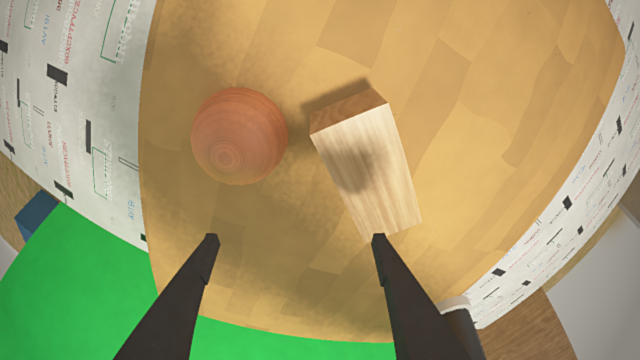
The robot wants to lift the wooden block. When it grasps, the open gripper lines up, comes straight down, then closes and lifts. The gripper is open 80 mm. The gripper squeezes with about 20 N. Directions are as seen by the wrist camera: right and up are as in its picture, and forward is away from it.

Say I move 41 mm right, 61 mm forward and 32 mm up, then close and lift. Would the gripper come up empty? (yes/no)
no

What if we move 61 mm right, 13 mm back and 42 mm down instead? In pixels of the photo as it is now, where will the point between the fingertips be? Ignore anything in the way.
(412, 319)
